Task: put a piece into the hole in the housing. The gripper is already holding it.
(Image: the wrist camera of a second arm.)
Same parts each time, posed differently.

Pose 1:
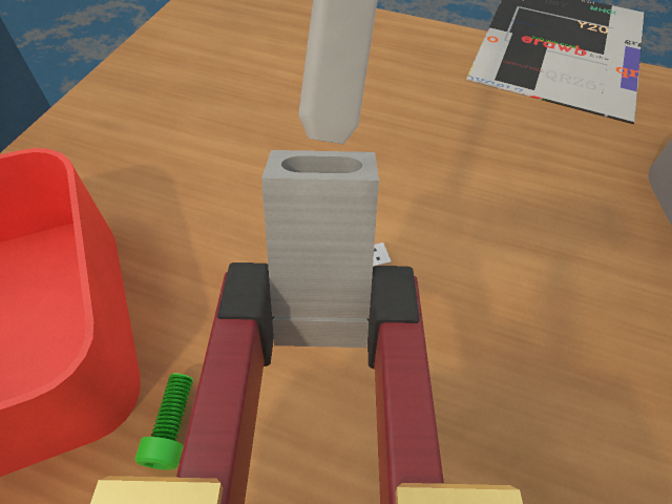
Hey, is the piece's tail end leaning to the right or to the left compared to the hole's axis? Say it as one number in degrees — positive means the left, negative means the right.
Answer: -8
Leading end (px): [326, 141]
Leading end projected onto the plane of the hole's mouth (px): [326, 174]

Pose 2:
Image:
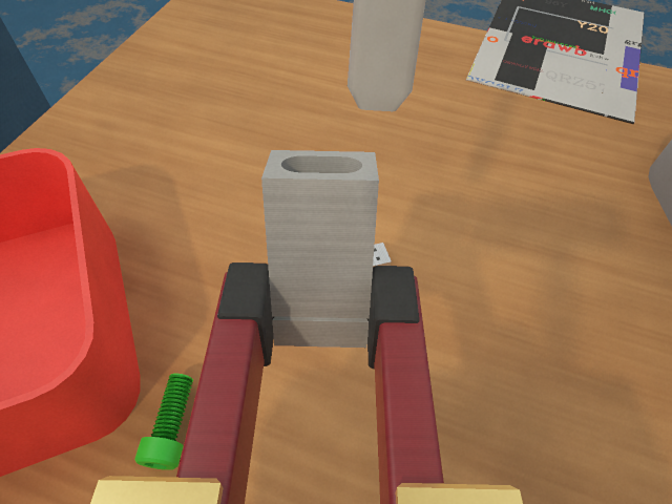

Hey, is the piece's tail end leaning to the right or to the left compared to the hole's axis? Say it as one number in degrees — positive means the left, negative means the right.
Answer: -3
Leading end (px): [377, 108]
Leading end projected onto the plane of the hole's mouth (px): [373, 164]

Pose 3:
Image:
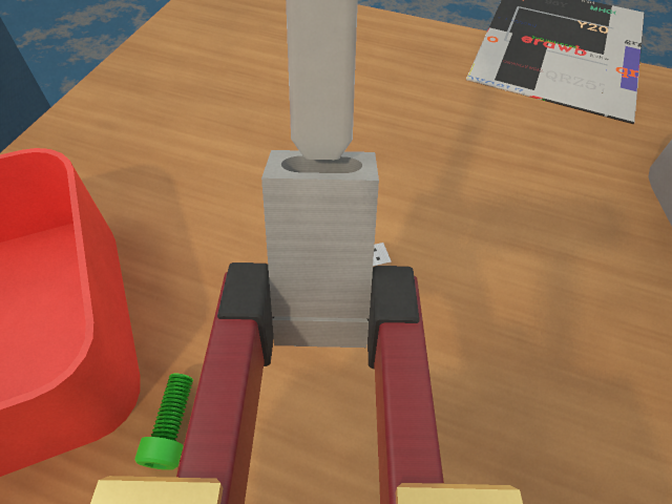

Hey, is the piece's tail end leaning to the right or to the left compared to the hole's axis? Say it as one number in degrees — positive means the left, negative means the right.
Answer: 0
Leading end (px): [321, 157]
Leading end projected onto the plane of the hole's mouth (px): [321, 164]

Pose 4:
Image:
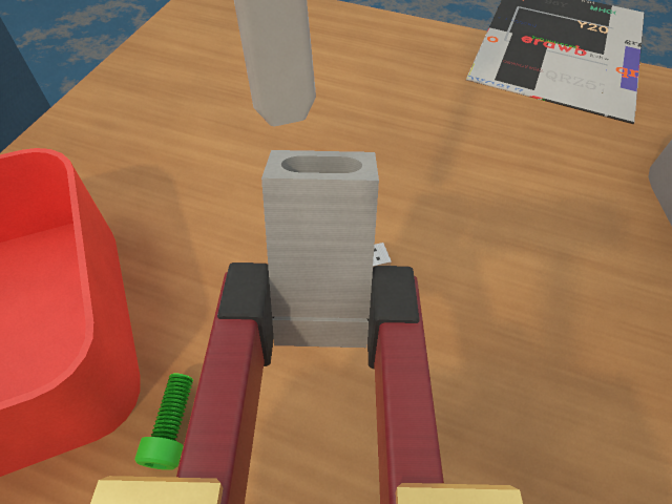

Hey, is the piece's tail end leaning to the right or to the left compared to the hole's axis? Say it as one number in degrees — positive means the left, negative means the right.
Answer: 5
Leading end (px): [287, 121]
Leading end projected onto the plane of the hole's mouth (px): [289, 163]

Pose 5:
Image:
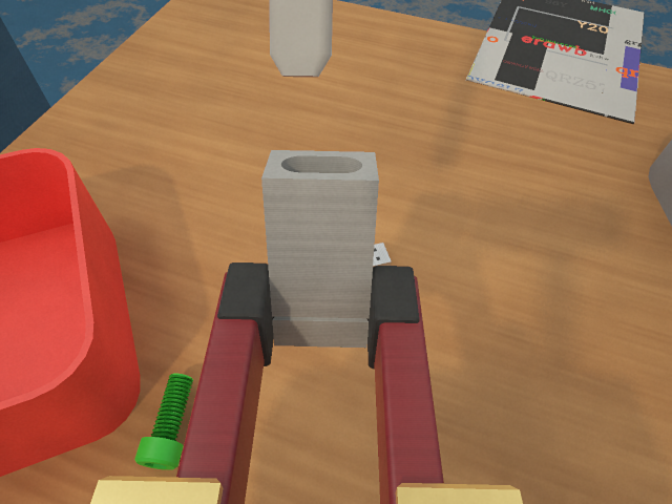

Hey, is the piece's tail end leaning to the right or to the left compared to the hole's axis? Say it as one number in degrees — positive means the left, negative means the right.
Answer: -2
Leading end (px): [300, 76]
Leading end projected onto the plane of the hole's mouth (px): [302, 153]
